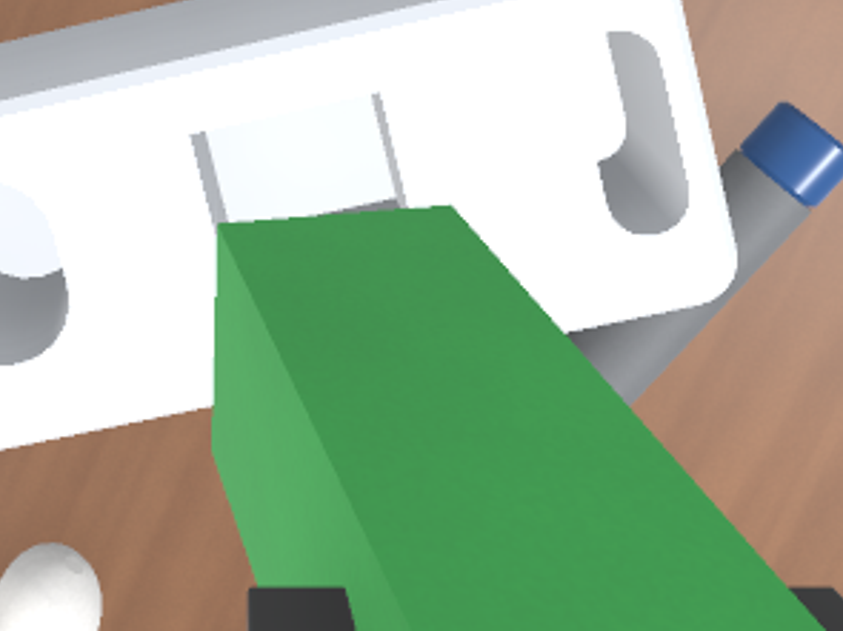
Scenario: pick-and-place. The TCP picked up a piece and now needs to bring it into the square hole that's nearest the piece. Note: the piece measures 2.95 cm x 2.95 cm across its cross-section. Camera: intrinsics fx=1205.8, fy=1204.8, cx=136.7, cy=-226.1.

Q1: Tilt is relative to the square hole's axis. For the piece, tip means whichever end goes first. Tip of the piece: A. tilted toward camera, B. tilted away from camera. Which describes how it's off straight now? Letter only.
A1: A
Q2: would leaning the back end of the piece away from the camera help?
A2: no
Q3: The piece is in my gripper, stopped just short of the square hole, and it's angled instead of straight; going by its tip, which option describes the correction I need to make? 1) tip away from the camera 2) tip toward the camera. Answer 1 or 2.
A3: 1
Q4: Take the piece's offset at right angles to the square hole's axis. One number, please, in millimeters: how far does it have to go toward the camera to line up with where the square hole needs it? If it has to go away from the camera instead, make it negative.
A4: -2.9 mm
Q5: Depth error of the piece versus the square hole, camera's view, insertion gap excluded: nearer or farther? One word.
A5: nearer
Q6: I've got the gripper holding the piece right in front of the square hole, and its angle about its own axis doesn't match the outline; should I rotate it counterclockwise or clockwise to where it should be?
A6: Rotate it 15° counterclockwise.
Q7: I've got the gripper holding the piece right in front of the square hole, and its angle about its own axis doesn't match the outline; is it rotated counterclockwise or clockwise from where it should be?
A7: It's rotated 15° clockwise from where it should be.
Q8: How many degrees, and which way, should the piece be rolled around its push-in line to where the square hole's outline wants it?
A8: 15° counterclockwise.
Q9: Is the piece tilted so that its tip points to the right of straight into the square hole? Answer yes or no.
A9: no
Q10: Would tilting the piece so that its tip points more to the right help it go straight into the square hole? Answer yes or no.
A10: yes
